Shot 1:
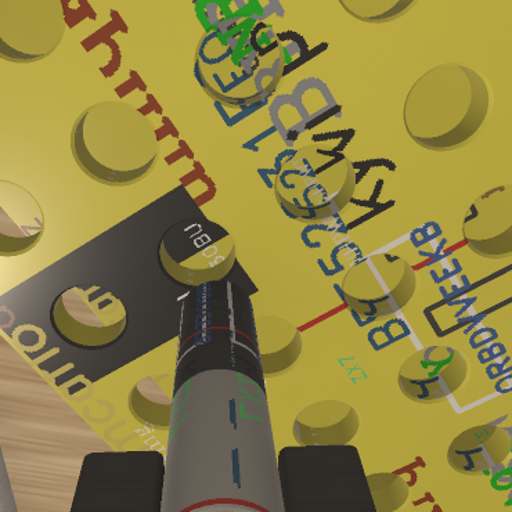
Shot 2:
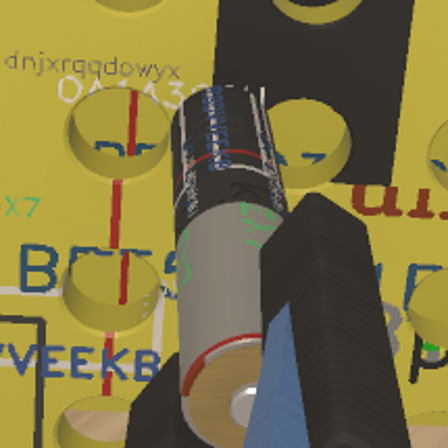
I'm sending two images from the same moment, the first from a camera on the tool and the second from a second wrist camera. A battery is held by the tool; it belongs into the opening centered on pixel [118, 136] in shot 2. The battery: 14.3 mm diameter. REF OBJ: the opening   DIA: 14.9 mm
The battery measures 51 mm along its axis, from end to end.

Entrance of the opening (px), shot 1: (267, 347)
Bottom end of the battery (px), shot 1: (217, 311)
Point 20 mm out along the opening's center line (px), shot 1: (279, 423)
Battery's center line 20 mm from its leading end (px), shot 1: (218, 376)
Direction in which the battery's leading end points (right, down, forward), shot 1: [-0.02, -0.27, 0.96]
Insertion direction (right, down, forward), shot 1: [-0.02, -0.35, 0.94]
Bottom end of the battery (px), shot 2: (220, 128)
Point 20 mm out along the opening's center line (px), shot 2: (103, 214)
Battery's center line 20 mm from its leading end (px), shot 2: (231, 213)
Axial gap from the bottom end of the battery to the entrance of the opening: 1.9 mm
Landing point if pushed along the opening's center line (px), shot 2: (220, 121)
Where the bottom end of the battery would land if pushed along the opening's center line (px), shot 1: (217, 306)

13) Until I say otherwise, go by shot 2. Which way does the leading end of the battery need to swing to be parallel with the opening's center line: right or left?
Right

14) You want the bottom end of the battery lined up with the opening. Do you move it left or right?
Left

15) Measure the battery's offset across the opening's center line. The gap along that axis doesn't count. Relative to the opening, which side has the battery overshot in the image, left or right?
Right

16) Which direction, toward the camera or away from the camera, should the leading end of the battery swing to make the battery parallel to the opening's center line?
Away

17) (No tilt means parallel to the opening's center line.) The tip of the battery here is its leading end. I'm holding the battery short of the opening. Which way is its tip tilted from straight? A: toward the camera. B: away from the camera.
A

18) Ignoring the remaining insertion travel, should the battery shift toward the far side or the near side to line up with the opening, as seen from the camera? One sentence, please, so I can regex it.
It should shift toward the far side.

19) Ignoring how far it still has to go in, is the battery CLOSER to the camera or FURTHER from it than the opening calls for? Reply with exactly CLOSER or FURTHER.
CLOSER

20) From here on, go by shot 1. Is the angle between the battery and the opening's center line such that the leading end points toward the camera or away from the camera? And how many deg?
5° away

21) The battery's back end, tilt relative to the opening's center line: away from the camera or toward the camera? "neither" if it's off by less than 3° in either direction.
Toward
